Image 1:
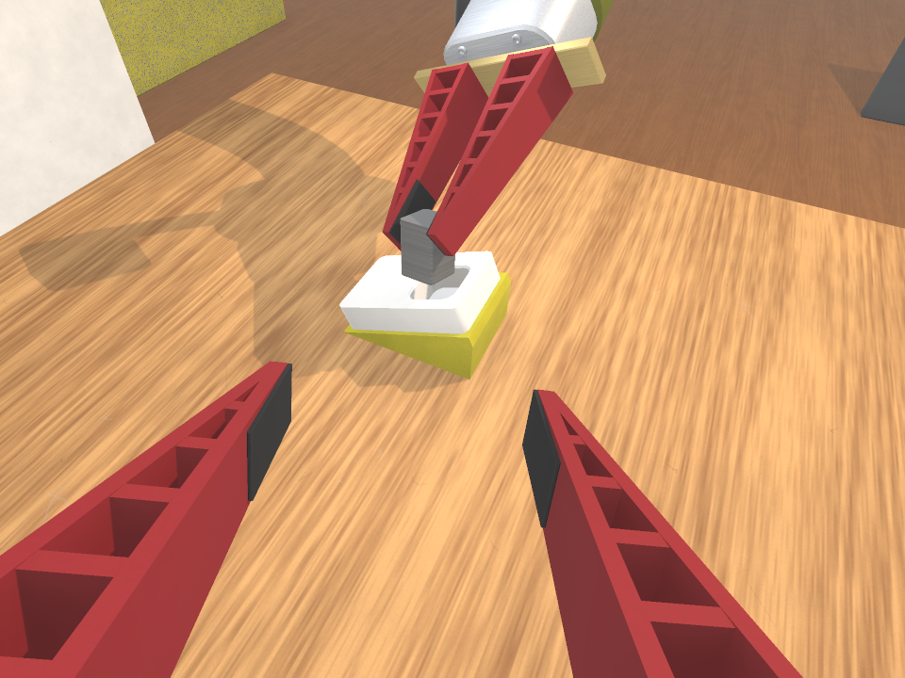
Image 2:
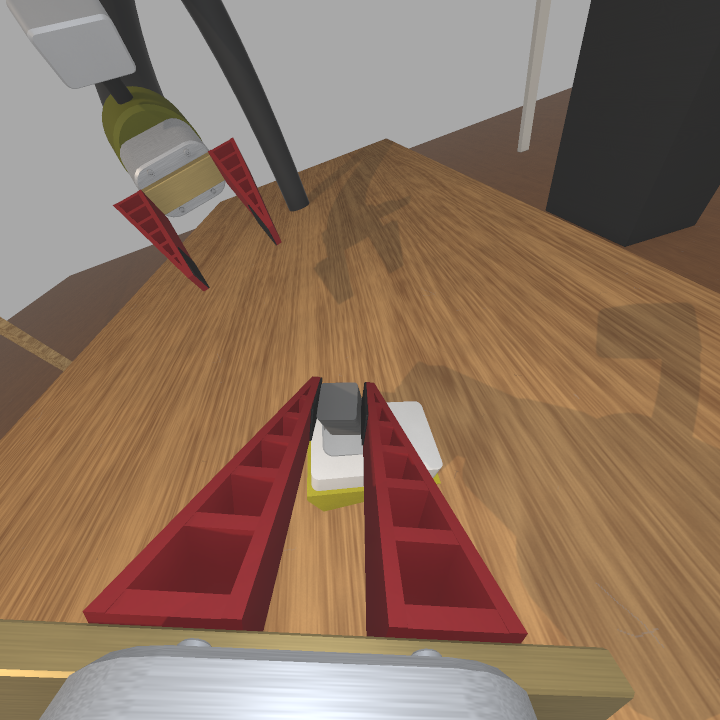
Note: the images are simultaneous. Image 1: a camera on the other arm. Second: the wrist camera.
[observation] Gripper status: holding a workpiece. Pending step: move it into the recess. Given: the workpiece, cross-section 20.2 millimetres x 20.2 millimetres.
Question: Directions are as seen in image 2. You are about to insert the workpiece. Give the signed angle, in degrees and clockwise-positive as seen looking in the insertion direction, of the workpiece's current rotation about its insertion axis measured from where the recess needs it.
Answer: +9.7°

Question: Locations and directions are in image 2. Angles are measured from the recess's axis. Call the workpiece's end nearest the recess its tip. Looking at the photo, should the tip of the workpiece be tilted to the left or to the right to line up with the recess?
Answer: To the left.

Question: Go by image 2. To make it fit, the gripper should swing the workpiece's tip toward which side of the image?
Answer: Left

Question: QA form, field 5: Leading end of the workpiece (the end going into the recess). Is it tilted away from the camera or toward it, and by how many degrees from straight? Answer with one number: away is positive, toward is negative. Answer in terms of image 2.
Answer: 17.7°

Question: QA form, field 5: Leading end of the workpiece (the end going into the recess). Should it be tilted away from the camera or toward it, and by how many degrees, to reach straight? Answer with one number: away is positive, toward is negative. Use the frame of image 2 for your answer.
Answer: -17.7°

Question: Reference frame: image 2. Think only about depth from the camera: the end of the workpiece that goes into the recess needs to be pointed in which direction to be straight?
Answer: Toward the camera

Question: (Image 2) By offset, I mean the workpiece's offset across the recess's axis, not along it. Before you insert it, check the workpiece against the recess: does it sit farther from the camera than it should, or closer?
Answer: Farther

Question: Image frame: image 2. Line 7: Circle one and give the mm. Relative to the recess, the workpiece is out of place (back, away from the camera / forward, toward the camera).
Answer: Back, away from the camera, 4.7 mm
